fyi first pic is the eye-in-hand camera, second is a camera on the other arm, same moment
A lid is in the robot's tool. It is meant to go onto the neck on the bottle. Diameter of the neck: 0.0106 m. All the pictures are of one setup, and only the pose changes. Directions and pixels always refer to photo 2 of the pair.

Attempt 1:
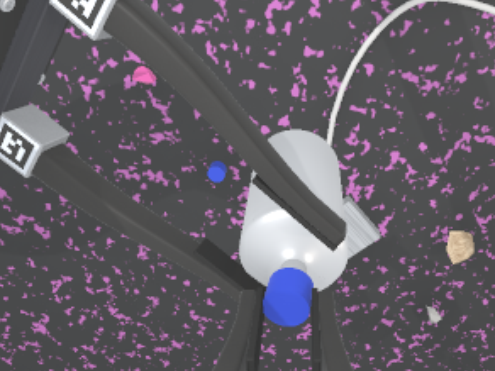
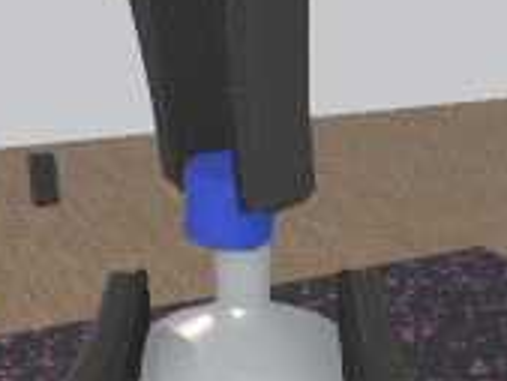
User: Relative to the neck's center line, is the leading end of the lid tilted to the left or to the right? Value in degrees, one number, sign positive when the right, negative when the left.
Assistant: -4
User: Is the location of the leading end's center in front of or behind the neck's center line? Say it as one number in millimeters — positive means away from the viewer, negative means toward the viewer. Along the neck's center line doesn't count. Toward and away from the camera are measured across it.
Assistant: -2.6
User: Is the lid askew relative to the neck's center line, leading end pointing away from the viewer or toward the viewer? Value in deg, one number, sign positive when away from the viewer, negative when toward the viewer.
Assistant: 7

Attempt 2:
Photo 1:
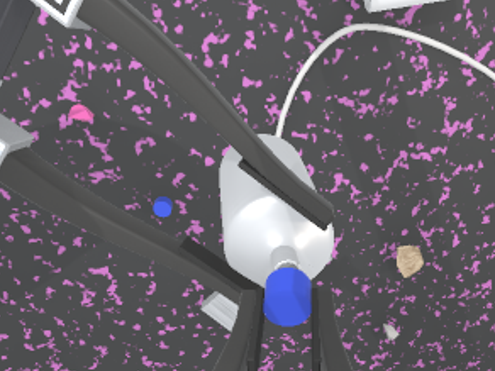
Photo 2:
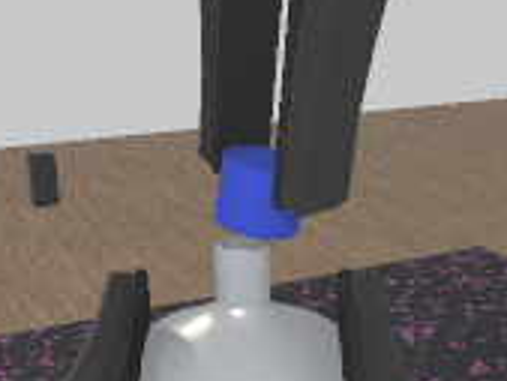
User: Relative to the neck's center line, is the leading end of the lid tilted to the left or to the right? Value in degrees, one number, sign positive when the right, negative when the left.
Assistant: -10
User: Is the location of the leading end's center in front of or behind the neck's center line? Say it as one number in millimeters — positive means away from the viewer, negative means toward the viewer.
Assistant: 1.8
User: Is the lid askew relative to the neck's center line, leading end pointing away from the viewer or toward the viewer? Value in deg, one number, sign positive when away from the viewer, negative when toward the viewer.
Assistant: 4

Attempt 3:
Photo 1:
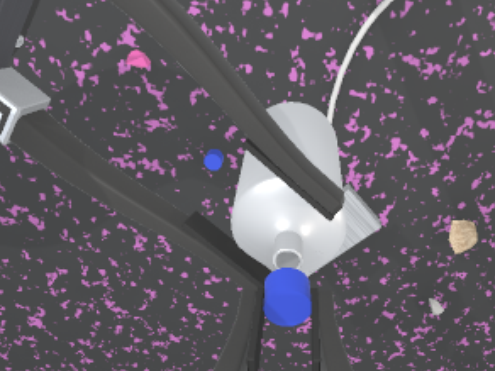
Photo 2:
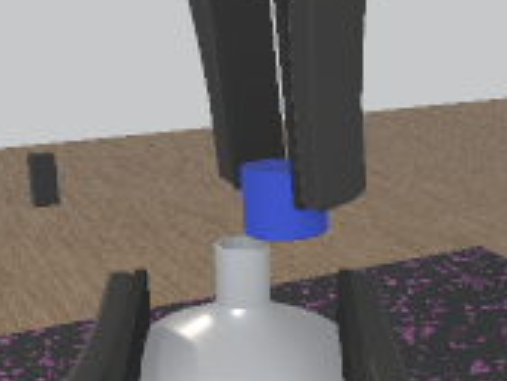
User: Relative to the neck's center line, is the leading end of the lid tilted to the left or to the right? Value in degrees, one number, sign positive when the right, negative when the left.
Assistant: 2
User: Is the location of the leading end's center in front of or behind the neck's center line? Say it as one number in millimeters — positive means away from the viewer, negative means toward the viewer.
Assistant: 6.2
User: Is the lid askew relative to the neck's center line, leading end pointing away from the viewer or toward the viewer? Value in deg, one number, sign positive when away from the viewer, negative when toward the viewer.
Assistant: -3

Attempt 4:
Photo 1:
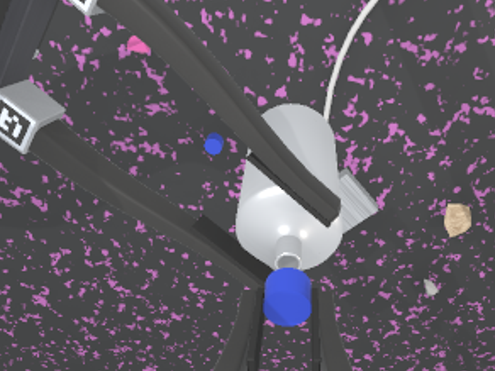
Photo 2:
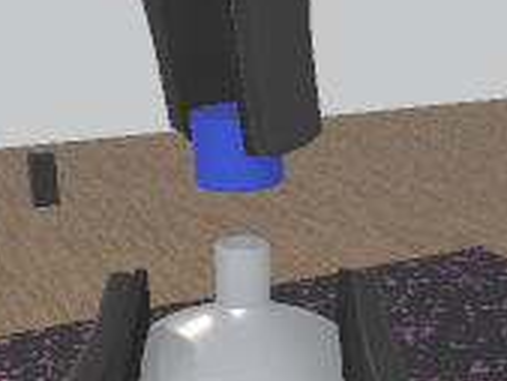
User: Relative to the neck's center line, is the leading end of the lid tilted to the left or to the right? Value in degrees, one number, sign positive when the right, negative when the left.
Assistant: 3
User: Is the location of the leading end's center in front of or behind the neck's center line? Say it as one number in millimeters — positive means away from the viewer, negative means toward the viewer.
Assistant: 0.2
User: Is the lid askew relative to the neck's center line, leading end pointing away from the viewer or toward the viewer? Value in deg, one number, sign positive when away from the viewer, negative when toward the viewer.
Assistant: 2

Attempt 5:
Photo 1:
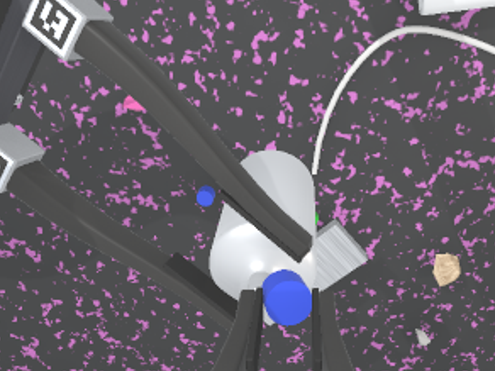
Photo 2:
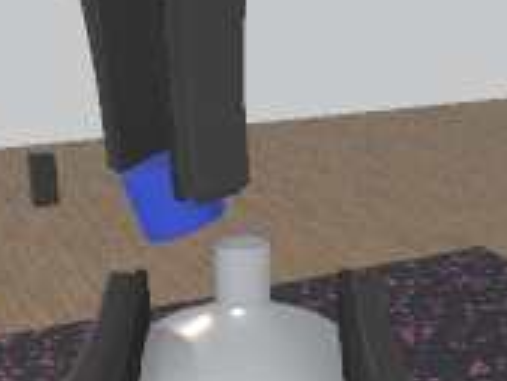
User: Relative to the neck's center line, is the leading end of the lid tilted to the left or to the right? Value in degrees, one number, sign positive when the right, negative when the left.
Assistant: 20
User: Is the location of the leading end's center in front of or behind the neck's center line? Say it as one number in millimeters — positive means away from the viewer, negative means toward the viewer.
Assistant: 3.9
